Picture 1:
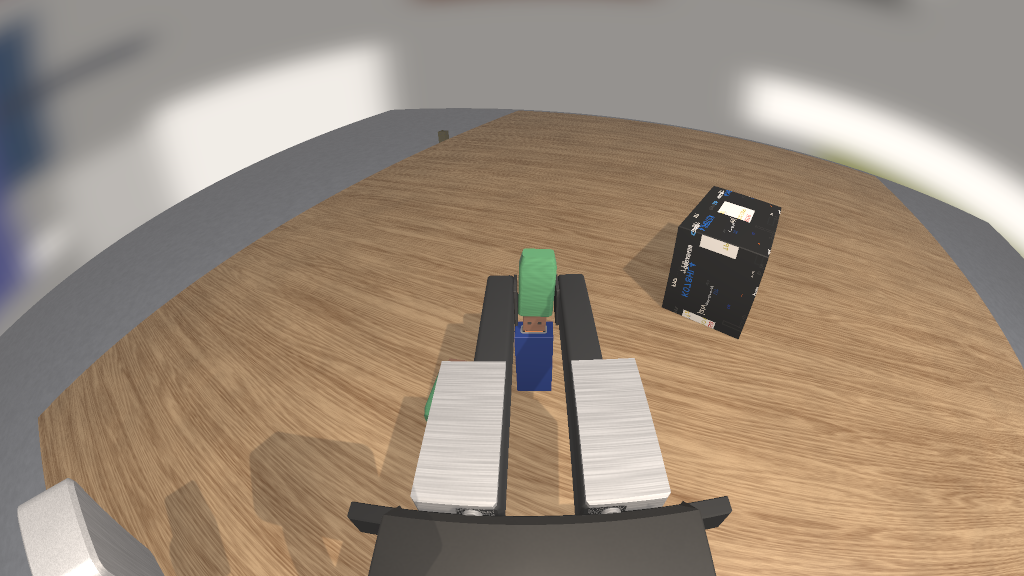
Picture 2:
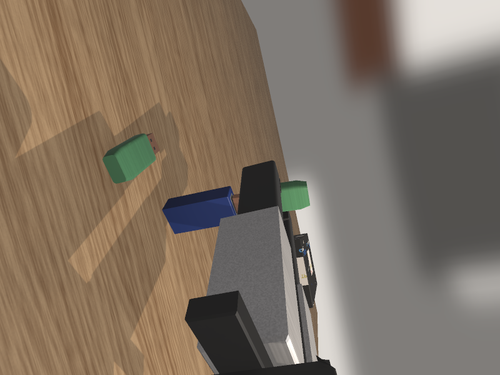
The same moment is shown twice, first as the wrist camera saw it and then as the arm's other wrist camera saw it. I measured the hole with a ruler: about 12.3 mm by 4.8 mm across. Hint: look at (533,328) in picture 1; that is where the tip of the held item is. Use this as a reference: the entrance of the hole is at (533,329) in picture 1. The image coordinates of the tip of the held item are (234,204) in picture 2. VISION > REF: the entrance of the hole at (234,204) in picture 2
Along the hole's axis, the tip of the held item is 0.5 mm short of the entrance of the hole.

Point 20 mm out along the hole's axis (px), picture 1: (533,299)
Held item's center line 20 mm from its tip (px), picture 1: (535,298)
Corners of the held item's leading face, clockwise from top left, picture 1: (522,325), (544,325), (545,331), (522,330)
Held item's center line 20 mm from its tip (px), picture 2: (265,199)
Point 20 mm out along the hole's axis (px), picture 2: (264,198)
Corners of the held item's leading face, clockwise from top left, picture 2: (233,194), (237,209), (236,213), (232,198)
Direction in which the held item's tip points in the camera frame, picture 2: [-0.97, 0.15, 0.20]
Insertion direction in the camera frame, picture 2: [-0.95, 0.20, 0.22]
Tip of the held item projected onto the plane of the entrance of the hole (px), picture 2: (234,204)
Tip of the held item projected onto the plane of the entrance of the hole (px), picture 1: (533,329)

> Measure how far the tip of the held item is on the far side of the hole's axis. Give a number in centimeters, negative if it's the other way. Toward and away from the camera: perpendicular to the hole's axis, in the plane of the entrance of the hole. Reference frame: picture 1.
0.01

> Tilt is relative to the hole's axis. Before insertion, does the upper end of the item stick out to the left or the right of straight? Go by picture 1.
right

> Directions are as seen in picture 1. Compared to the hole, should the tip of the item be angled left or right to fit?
Right.
